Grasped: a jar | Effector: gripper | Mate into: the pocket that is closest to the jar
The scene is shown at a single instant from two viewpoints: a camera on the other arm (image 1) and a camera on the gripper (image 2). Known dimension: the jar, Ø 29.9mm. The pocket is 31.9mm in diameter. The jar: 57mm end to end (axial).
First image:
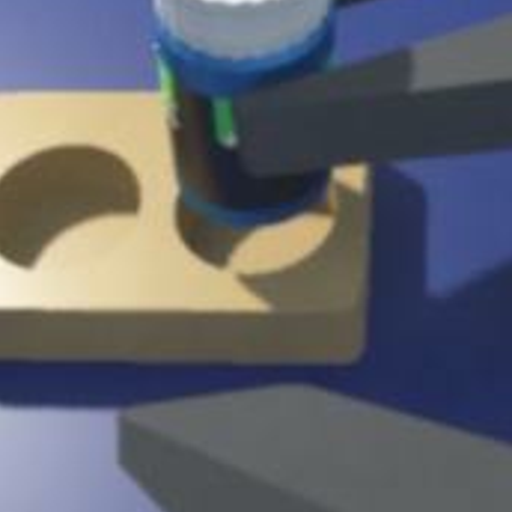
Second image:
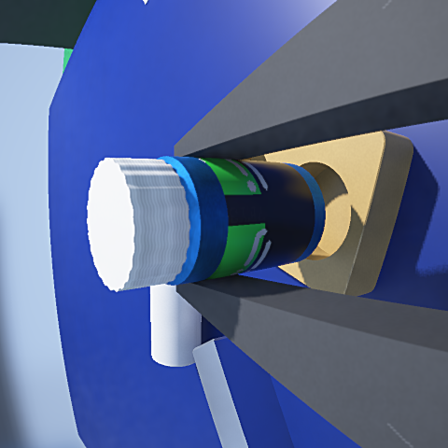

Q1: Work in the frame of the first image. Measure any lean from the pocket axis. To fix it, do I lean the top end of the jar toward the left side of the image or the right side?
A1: Left side
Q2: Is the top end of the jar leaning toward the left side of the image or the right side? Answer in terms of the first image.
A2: Right side
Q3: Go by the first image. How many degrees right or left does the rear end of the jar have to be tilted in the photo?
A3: 3.9° left.
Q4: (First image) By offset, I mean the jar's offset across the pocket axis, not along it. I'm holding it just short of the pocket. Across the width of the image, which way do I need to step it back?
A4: To the left.
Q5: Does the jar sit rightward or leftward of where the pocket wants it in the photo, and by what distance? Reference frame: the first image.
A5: Rightward, 1.1 mm
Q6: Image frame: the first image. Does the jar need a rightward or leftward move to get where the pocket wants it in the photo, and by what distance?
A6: Leftward, 1.1 mm
